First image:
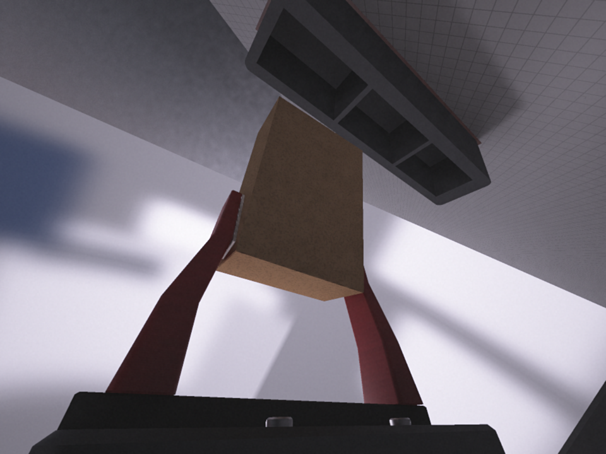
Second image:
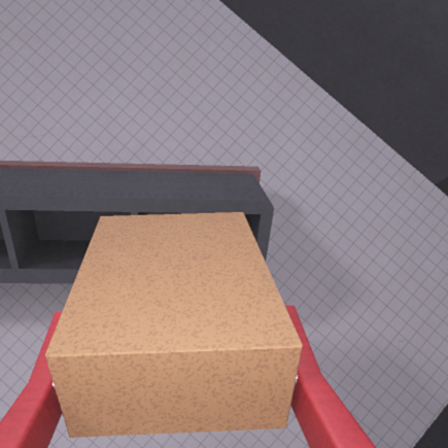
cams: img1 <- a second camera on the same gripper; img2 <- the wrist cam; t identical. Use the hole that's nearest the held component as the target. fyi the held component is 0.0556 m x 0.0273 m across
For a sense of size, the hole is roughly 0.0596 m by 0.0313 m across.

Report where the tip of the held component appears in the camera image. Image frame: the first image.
(310, 141)

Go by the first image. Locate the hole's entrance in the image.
(313, 74)

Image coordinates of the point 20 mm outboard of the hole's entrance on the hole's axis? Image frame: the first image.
(309, 94)

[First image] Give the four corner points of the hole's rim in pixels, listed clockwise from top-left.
(283, 7), (368, 84), (333, 120), (256, 62)

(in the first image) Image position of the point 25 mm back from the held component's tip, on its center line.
(305, 173)

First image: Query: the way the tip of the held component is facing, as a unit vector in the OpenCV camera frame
[0.12, -0.86, 0.50]

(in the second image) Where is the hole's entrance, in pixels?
(198, 243)

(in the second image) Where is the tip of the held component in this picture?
(173, 246)

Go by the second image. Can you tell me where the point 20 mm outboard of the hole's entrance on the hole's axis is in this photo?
(200, 261)

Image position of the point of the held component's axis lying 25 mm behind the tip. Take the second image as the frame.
(174, 275)

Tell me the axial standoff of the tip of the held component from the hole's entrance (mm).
35.6

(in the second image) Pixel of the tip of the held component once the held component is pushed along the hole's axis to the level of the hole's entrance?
(173, 215)

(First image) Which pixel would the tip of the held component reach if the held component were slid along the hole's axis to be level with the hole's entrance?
(315, 104)

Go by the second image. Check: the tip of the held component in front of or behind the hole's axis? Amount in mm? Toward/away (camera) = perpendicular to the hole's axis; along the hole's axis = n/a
15.2 mm in front

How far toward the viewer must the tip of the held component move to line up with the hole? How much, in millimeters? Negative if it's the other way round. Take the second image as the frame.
-15.2

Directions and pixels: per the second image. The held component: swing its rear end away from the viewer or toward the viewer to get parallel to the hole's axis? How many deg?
0 degrees

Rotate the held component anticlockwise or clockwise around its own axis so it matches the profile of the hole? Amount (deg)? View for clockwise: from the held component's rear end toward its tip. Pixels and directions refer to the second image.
3 degrees clockwise

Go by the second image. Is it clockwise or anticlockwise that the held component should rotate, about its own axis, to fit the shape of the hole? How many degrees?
3 degrees clockwise

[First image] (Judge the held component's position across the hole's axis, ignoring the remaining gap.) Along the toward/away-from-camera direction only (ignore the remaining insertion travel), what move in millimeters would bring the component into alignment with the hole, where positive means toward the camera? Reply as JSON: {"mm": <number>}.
{"mm": 18.6}

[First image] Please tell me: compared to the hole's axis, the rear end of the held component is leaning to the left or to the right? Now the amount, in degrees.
0 degrees
